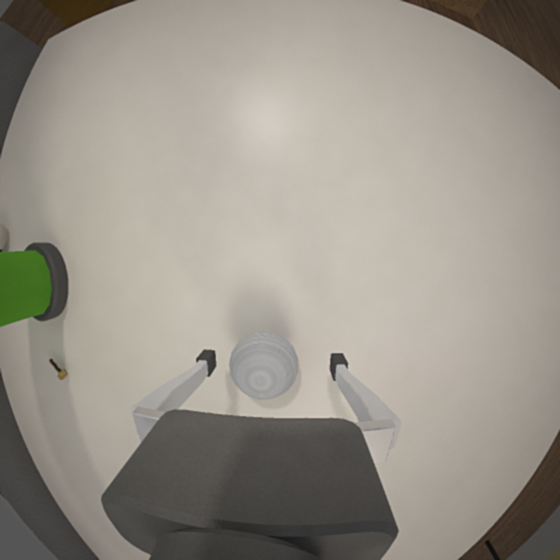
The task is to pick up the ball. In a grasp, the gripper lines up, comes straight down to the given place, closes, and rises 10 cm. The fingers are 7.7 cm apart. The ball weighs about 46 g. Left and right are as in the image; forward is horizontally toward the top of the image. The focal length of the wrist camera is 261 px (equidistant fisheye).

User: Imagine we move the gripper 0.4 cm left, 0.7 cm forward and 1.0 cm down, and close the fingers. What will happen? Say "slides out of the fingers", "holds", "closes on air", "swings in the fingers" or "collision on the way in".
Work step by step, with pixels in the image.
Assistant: Open fingertips: (214, 344) and (323, 347)
Their height above the table: 3.7 cm
Way in: clear.
The fingers overlap it by 1.1 cm from their tips.
They meet a corner or a slope.
That's too steep for friction to hold.
Answer: slides out of the fingers

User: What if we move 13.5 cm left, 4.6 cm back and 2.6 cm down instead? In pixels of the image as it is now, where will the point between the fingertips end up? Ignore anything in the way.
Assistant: (130, 383)

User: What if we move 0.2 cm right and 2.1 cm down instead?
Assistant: (276, 350)
